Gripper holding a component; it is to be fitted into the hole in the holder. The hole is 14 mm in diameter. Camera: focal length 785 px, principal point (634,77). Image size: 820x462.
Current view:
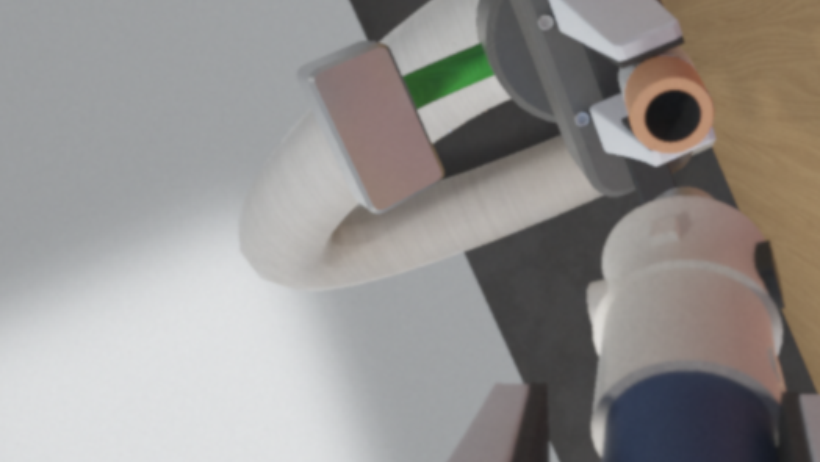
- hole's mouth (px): (672,116)
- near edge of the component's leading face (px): (673,188)
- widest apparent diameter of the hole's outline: 59 px
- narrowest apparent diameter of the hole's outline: 53 px
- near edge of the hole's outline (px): (663,91)
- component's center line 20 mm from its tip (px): (686,292)
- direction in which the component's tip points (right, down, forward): [0.05, -0.43, 0.90]
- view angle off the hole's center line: 26°
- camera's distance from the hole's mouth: 18.7 cm
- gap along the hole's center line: 48 mm
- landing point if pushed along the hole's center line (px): (648,111)
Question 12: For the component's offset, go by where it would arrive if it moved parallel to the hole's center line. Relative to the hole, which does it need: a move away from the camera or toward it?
away
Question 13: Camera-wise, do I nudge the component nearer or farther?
farther
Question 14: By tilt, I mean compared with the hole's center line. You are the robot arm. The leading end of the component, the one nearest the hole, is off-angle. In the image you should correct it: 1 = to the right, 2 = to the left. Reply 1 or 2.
2
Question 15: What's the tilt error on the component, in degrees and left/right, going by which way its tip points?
11° right
